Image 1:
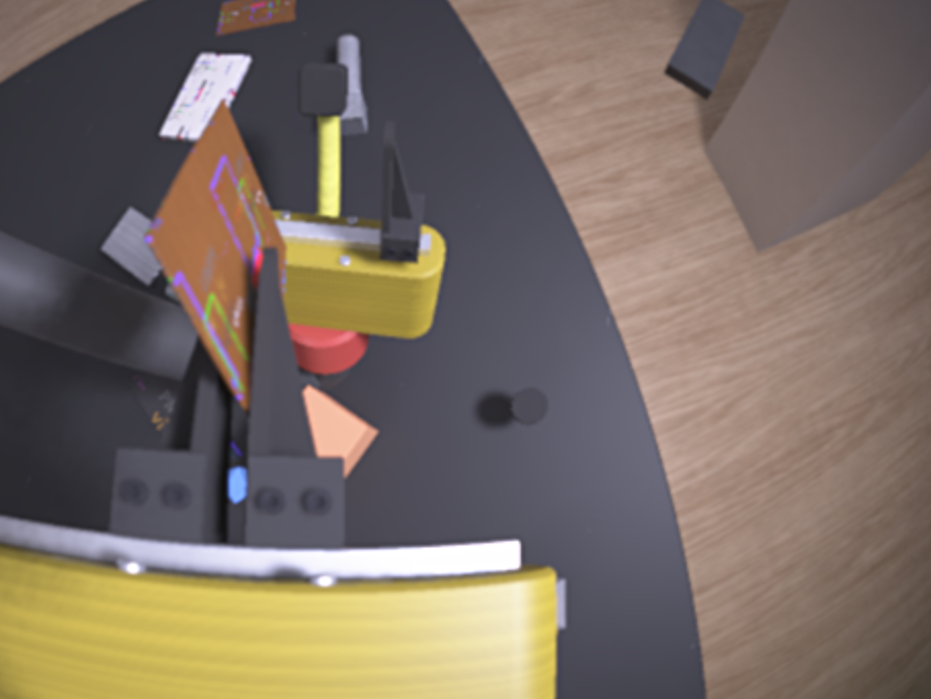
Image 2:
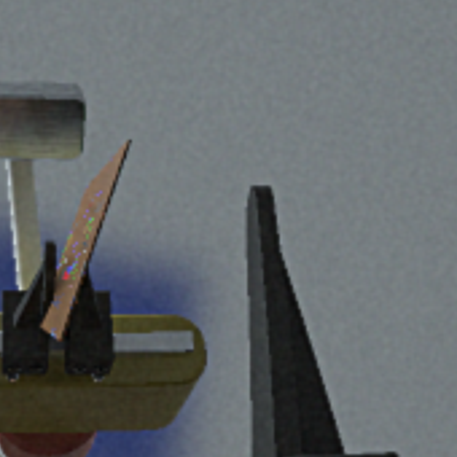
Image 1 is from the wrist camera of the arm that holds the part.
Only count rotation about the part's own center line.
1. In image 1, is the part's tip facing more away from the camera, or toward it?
away
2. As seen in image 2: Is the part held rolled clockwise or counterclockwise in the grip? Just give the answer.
clockwise
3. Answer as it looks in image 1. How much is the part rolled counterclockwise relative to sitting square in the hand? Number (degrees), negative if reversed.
+19
